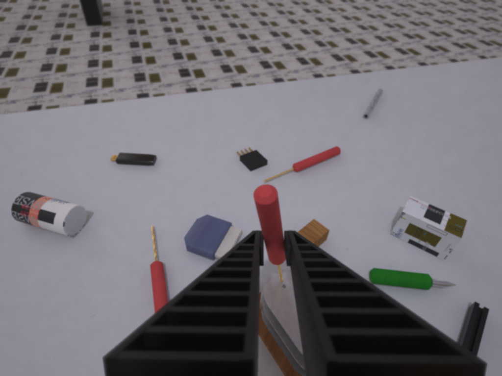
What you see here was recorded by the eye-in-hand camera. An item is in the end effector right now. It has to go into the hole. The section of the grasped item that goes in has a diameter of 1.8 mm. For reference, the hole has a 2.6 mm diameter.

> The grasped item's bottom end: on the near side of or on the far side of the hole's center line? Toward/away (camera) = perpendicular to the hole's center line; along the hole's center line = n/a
far side

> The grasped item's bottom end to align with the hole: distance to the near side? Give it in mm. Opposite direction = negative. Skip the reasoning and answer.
2.2

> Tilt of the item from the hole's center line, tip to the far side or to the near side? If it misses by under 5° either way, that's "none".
far side

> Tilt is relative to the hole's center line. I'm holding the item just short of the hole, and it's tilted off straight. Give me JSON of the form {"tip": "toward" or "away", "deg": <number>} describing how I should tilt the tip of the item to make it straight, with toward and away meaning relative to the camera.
{"tip": "toward", "deg": 13}

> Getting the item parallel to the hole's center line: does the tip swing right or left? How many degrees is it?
7° left

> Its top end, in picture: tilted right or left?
left

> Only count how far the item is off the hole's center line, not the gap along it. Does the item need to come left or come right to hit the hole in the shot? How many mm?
Right, 1.9 mm
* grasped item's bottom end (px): [282, 282]
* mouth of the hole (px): [284, 286]
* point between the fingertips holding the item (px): [273, 239]
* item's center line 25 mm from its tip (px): [279, 267]
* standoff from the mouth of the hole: 0.2 mm
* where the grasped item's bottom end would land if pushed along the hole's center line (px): [281, 282]
